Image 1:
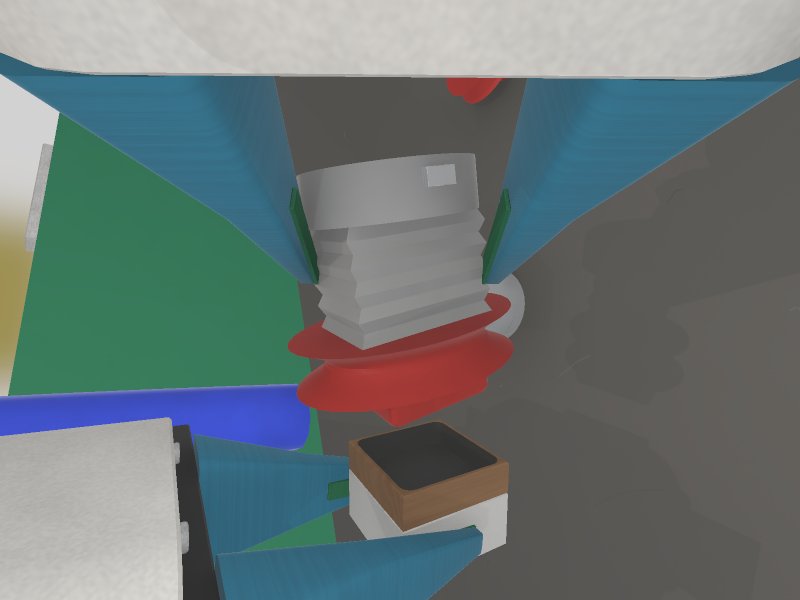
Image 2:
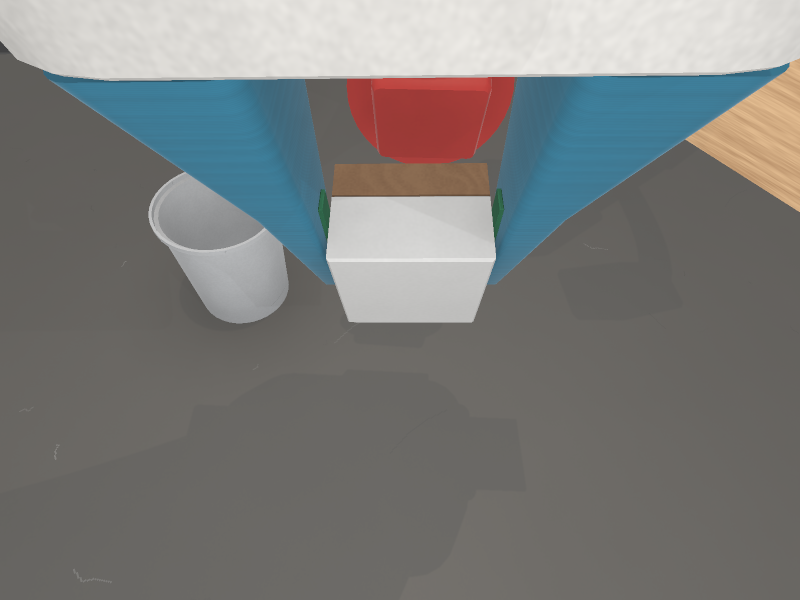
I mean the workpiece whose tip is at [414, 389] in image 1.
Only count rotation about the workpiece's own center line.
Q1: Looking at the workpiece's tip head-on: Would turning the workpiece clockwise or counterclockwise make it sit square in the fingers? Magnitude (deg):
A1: counterclockwise, 30.5°
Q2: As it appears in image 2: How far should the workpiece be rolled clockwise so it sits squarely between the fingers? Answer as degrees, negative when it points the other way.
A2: -30.5
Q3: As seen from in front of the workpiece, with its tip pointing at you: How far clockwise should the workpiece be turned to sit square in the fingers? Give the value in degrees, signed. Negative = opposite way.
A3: -30.5
